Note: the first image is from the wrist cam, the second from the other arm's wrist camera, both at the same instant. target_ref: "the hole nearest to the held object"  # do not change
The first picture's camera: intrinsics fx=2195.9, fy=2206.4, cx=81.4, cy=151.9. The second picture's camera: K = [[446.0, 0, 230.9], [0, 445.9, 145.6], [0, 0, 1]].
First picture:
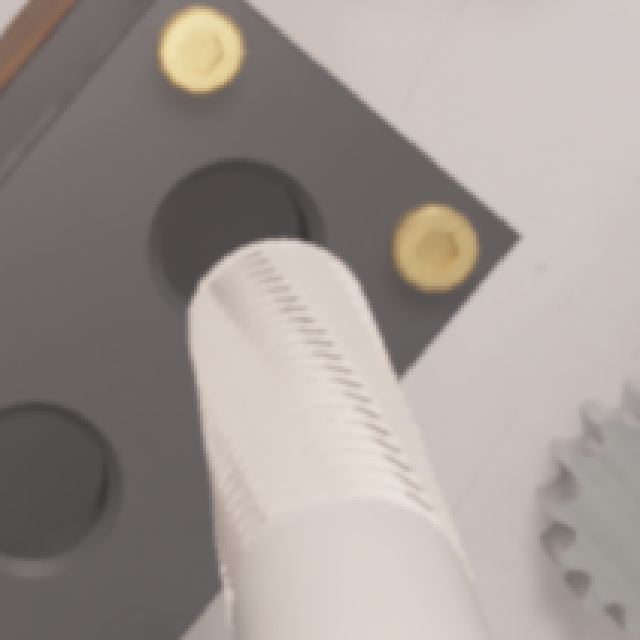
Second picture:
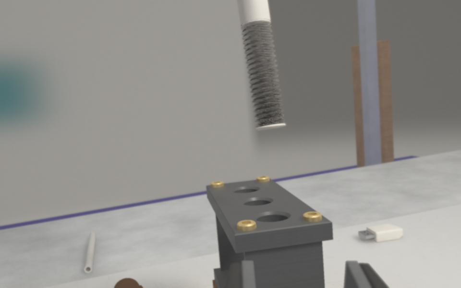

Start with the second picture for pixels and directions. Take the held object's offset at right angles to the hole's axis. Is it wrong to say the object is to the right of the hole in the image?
No

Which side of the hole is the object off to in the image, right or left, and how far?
Right, 2 mm

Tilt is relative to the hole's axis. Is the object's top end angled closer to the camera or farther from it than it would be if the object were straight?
It's angled farther from the camera.

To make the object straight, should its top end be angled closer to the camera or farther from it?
It should be angled closer to the camera.

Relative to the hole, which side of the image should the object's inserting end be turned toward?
Left

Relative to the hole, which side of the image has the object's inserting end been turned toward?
Right

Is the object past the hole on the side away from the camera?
Yes
